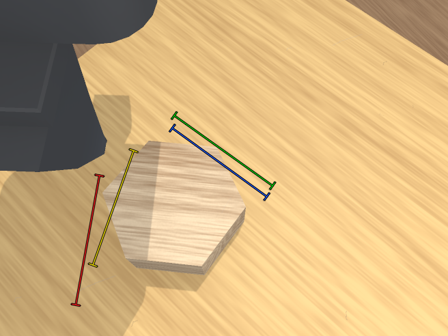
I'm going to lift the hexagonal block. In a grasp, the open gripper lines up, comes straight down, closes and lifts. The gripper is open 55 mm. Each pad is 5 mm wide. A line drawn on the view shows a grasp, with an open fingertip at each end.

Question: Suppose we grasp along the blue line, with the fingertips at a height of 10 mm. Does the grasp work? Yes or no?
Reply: No
